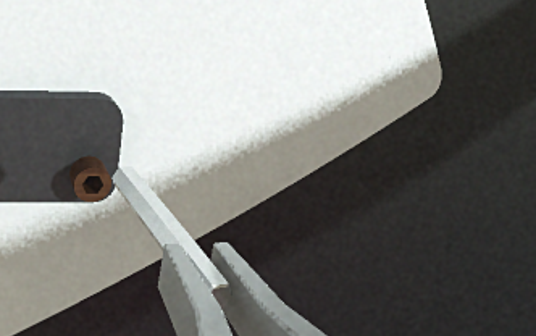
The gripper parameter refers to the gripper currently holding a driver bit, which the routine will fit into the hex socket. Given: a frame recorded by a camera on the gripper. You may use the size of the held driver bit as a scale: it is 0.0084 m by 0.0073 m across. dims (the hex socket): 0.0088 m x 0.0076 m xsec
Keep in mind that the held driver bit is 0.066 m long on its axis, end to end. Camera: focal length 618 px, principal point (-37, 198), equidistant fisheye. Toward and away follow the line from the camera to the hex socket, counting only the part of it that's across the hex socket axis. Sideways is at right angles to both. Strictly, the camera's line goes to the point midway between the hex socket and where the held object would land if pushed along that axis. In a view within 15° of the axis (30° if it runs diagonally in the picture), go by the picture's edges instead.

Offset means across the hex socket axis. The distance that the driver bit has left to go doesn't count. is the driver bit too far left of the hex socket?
no
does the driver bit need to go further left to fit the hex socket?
yes
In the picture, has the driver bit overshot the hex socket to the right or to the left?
It has overshot to the right.
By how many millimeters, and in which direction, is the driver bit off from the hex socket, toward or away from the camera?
20.8 mm toward the camera
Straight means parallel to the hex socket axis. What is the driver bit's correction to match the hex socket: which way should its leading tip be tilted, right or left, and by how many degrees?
Right, 6 degrees
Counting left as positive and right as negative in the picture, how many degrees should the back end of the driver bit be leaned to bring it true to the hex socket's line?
6°
